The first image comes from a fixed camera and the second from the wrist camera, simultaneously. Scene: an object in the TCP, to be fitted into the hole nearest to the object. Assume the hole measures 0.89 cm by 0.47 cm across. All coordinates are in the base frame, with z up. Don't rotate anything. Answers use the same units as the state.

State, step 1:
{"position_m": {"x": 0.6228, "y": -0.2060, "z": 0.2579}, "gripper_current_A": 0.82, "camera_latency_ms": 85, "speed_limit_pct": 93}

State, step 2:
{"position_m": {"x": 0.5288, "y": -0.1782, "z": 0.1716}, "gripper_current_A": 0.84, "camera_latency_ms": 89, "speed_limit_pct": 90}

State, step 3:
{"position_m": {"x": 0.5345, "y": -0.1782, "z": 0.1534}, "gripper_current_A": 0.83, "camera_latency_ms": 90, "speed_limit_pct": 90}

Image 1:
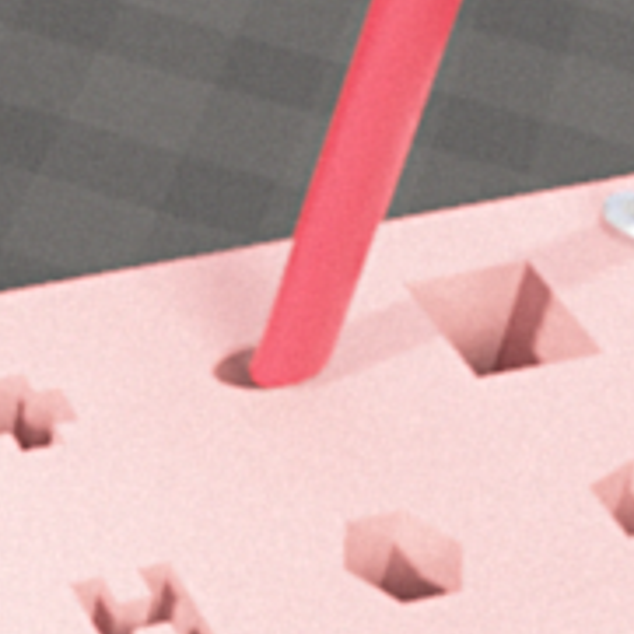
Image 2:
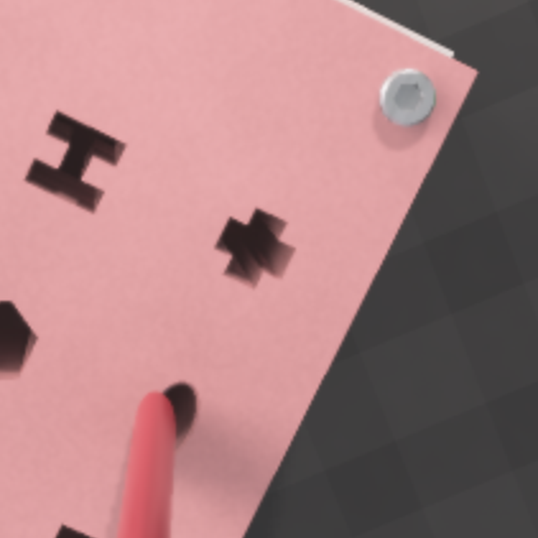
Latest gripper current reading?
0.83 A
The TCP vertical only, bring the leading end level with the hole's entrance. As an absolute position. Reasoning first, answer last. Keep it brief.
Now at {"x": 0.5345, "y": -0.1782, "z": 0.1534}
Move by {"x": 0.0000, "y": 0.0000, "z": -0.0011}
x: 0.5345 + 0.0000 = 0.5345
y: -0.1782 + 0.0000 = -0.1782
z: 0.1534 - 0.0011 = 0.1523
So: {"x": 0.5345, "y": -0.1782, "z": 0.1523}
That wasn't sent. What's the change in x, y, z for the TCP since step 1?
{"x": -0.0883, "y": 0.0278, "z": -0.1045}
